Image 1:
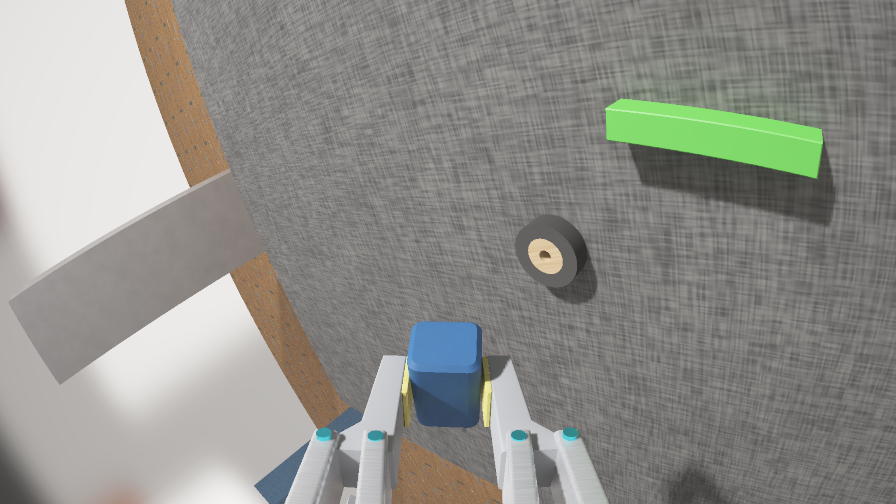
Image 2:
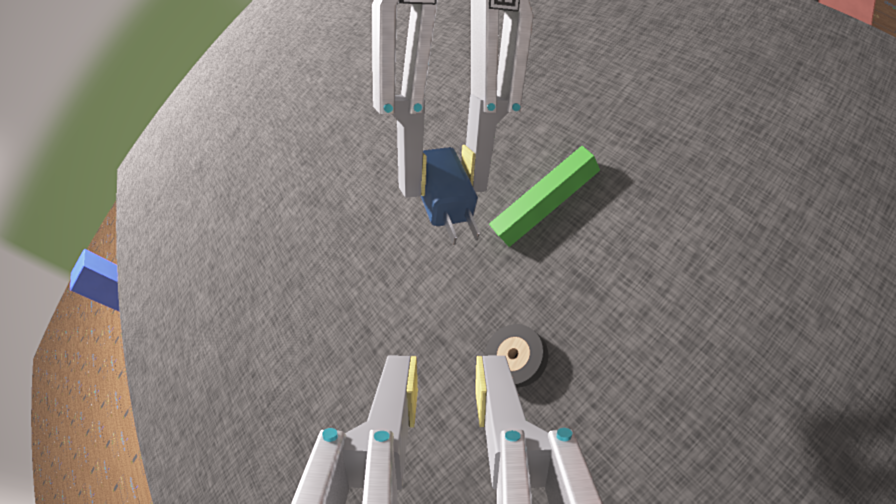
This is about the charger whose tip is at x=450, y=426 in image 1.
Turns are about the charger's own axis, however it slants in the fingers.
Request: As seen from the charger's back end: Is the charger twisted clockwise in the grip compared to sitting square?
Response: Yes

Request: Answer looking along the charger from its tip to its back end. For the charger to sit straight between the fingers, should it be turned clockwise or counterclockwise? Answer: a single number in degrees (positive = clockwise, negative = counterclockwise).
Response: 4

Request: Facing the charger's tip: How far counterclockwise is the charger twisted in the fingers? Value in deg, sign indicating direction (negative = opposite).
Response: 4

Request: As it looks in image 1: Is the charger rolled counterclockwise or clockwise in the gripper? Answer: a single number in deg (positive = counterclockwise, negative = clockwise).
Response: -4
